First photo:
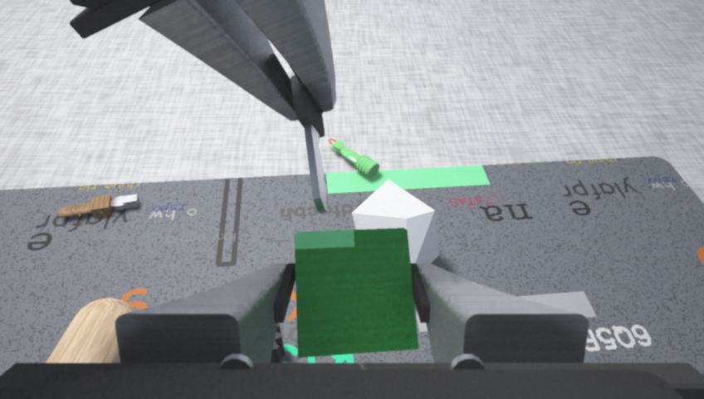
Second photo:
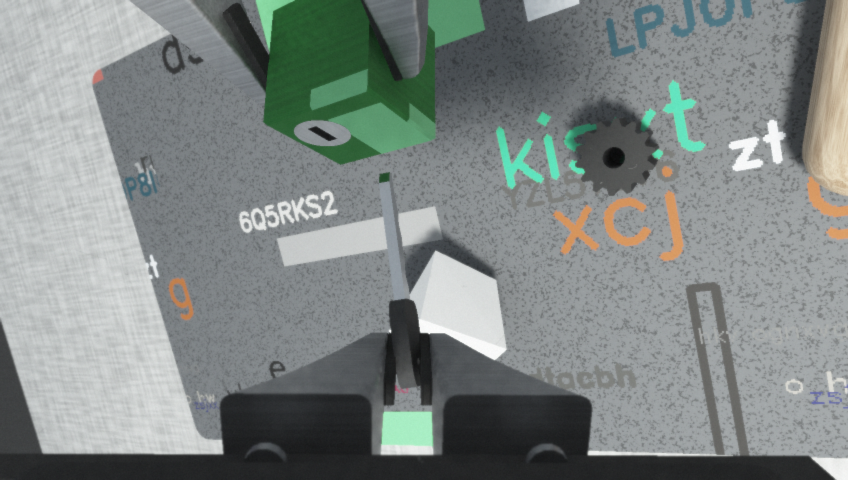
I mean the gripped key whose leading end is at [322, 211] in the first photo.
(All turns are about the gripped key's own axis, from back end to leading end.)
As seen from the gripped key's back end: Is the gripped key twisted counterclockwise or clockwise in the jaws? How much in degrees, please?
Counterclockwise, 9 deg

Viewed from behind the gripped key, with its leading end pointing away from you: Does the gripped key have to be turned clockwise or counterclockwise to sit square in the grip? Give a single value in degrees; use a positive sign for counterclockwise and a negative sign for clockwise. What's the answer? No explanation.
-9
